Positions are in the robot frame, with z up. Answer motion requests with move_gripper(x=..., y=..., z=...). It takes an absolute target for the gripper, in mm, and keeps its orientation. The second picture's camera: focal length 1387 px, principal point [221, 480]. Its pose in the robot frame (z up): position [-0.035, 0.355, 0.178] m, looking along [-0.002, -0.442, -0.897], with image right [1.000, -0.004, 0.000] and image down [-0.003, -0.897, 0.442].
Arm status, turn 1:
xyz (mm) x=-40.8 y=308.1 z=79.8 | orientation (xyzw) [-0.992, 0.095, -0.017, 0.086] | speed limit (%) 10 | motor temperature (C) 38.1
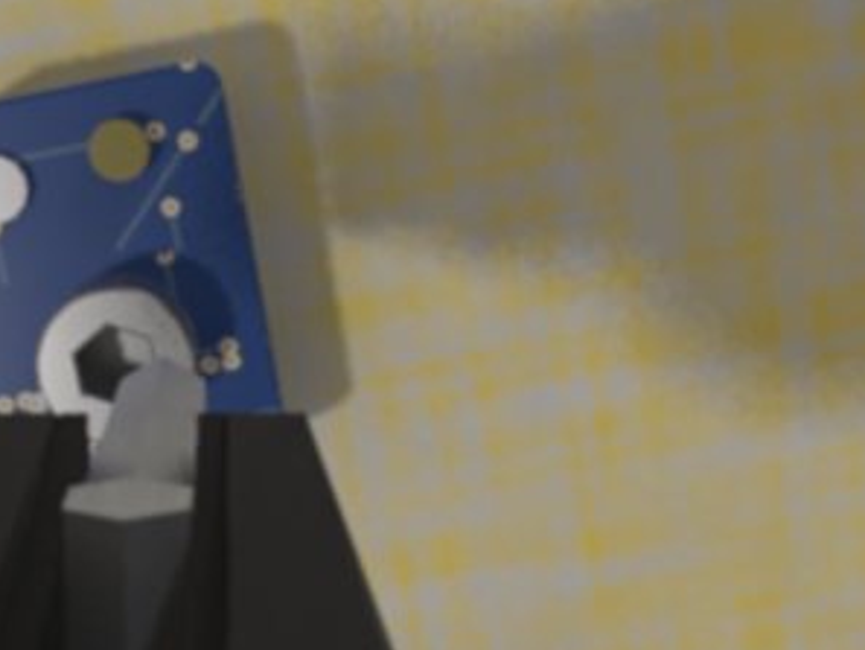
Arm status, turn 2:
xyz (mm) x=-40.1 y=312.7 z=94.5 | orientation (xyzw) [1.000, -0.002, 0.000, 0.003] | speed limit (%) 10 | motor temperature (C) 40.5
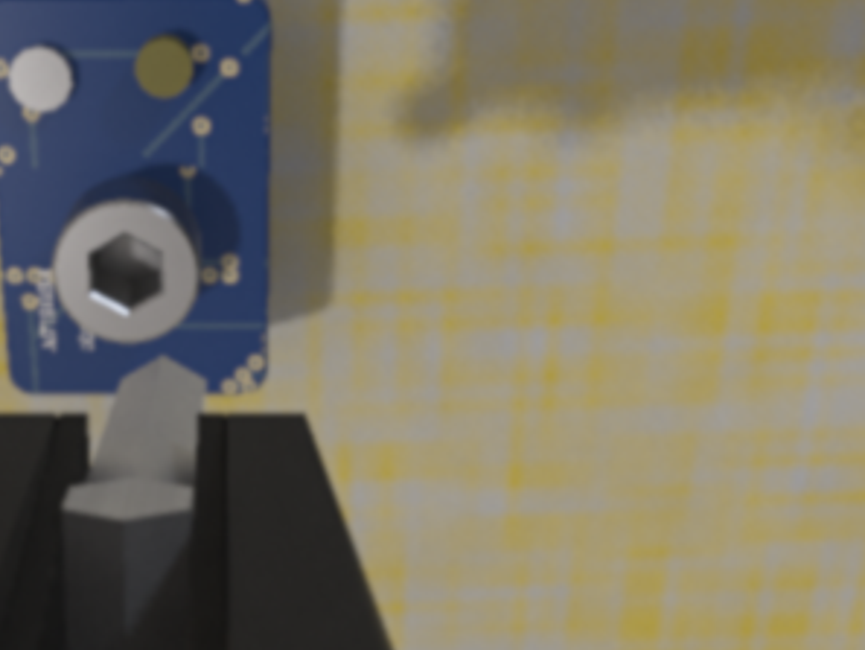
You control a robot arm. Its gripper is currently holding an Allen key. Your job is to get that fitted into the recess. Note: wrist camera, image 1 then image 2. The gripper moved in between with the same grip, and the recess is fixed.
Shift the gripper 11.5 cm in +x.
move_gripper(x=74.9, y=312.7, z=94.5)
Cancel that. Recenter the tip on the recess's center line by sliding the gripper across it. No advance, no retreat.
move_gripper(x=-45.6, y=312.4, z=94.5)
